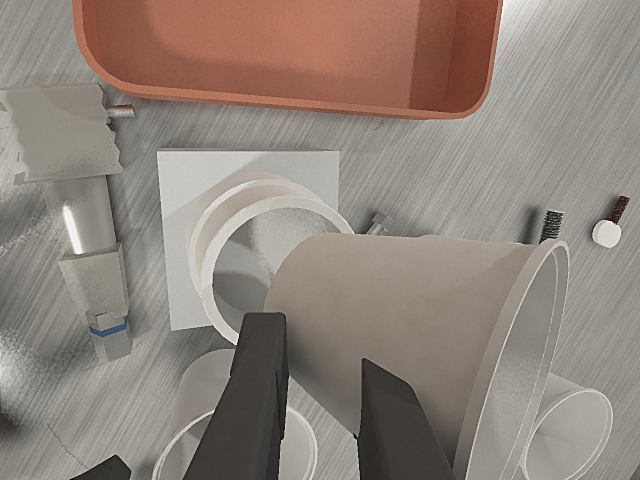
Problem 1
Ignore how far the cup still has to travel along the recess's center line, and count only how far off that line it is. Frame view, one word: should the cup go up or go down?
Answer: up
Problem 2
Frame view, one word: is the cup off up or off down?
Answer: down
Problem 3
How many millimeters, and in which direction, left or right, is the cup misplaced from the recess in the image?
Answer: 5.3 mm, right
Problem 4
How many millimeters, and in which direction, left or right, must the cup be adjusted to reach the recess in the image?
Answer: 5.3 mm, left
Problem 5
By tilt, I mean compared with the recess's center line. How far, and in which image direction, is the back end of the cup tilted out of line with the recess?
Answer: 29.6° to the right
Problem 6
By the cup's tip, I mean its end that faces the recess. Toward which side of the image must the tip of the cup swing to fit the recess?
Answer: Right
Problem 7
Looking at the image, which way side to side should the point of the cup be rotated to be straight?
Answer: Right
